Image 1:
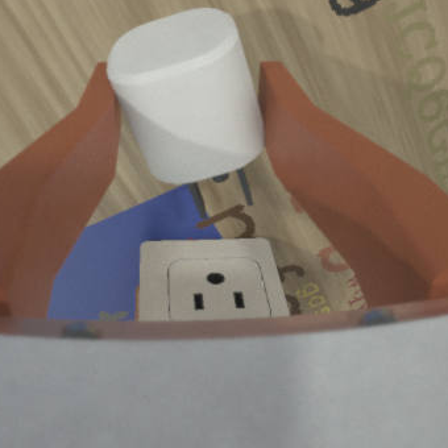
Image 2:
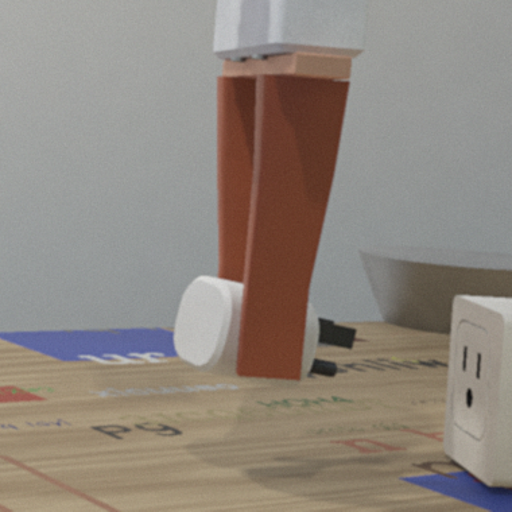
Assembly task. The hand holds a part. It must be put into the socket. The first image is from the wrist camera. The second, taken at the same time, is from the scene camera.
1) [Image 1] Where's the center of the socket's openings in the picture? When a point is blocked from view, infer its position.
(217,290)

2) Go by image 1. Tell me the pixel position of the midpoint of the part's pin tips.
(223,192)

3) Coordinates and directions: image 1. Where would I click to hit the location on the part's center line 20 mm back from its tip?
(204,137)

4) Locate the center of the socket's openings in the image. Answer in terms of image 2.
(470,378)

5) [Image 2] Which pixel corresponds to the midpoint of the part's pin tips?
(338,351)

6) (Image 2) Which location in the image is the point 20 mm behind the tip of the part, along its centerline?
(283,339)

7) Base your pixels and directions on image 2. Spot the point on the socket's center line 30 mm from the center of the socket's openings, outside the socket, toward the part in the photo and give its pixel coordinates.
(374,373)

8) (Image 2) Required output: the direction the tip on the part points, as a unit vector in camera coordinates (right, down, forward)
[0.89, 0.23, 0.38]

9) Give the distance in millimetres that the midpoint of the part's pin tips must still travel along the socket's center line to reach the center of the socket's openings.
42.0 mm

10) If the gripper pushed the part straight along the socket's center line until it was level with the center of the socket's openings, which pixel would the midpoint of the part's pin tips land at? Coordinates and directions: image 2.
(472,358)

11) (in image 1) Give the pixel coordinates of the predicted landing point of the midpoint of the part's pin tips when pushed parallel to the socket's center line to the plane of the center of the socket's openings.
(216,303)

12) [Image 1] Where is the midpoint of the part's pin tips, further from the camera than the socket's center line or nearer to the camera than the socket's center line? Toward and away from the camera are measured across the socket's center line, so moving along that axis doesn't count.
nearer

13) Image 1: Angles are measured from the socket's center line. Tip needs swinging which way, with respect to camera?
Toward the camera.

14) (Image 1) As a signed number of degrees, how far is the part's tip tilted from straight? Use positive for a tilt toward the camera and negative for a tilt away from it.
-13°

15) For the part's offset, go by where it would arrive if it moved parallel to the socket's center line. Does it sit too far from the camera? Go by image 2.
No.
